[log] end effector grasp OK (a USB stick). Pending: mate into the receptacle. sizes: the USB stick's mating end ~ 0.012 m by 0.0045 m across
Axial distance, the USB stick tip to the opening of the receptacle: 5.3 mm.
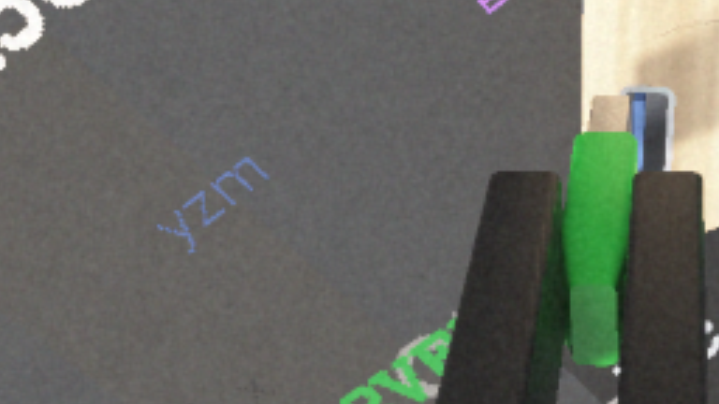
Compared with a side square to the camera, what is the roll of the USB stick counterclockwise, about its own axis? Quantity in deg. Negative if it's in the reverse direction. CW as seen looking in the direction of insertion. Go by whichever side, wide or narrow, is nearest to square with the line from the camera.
6.7
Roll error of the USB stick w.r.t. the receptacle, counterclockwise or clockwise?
counterclockwise
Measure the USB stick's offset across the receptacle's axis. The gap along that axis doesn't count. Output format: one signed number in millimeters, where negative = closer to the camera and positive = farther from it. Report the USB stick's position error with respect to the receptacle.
-2
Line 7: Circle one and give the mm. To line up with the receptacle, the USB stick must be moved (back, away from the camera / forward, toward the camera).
Back, away from the camera, 2 mm
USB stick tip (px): x=612, y=140
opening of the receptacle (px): x=645, y=138
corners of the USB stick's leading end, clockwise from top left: x=592, y=94, x=630, y=94, x=632, y=183, x=595, y=183
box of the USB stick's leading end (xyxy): [592, 94, 632, 183]
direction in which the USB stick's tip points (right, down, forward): [0.00, -0.54, 0.84]
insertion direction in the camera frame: [0.00, -0.54, 0.84]
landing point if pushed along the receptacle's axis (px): x=614, y=120
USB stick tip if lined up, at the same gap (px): x=644, y=159
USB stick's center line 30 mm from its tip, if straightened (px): x=599, y=276
